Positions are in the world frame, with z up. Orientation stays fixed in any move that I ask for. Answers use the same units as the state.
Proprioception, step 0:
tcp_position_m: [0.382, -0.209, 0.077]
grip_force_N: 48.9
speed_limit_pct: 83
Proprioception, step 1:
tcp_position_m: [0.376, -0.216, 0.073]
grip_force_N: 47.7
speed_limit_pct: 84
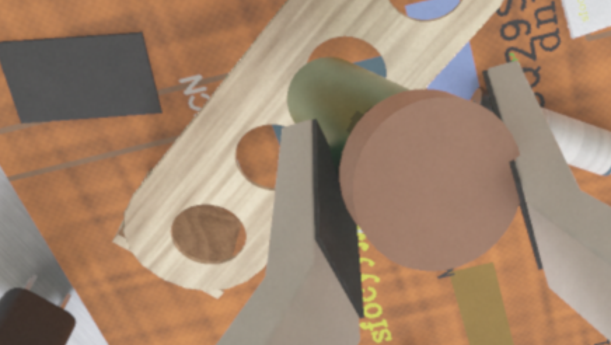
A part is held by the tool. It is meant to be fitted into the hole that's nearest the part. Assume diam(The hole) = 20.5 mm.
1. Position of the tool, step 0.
[0.382, -0.209, 0.077]

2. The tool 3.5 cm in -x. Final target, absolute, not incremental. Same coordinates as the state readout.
[0.341, -0.216, 0.073]
